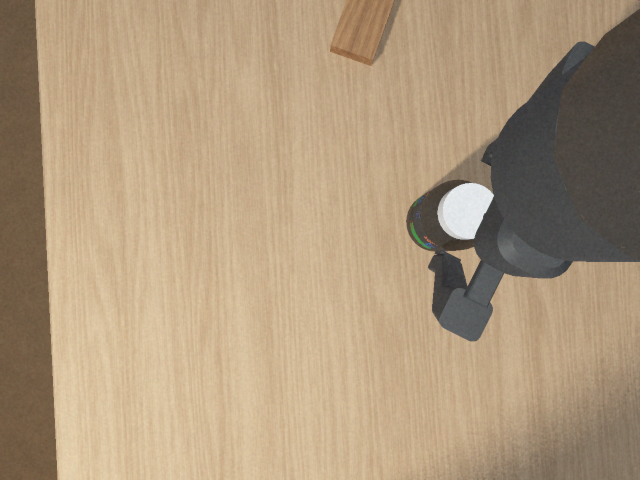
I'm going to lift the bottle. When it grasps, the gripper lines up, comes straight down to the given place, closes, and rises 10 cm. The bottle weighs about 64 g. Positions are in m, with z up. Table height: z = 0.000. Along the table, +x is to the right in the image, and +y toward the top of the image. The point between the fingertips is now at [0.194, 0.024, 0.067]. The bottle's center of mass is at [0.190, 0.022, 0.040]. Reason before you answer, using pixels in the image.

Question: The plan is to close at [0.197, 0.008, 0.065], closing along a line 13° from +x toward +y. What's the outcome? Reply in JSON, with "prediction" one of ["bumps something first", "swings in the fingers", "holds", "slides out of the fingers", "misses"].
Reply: Open fingertips: [422, 251] and [520, 229]
Their height above the table: 0.065 m
Way in: clear.
The fingers overlap it by 0.024 m from their tips.
They meet a corner or a slope.
That's too steep for friction to hold.
Answer: {"prediction": "slides out of the fingers"}
